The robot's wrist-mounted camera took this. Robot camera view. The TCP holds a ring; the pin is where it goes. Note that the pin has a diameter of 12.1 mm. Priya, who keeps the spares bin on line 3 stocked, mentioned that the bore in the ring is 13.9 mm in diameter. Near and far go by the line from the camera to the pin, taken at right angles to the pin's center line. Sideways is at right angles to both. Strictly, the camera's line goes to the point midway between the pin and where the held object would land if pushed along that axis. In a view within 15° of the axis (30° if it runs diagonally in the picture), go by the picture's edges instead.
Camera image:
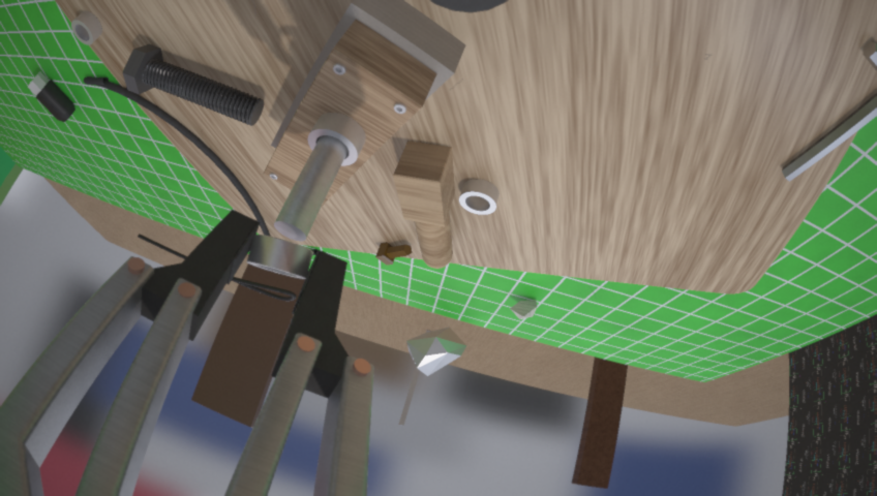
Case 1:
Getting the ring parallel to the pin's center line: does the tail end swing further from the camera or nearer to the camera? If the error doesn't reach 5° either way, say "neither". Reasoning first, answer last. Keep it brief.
If it were straight, the ring would be seen about 70° from end-on
It's seen about 83° from end-on
Its tail end leans 83 - 70 = 13° further from the camera, so its leading end points nearer to the camera
So: nearer
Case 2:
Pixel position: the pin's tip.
(289, 231)
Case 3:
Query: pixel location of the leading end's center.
(283, 243)
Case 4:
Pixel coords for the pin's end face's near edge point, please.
(293, 225)
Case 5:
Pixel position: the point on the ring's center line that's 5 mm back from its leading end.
(279, 258)
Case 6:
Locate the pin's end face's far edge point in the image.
(287, 237)
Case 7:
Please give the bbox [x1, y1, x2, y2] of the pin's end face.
[274, 221, 306, 241]
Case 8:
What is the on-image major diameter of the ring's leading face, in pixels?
61
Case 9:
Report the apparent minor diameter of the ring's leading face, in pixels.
8
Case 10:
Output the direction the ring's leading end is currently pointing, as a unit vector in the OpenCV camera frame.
[0.21, -0.96, 0.20]
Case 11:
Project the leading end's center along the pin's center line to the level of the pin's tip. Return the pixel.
(290, 229)
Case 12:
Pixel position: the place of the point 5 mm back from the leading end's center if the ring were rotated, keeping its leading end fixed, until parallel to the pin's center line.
(277, 257)
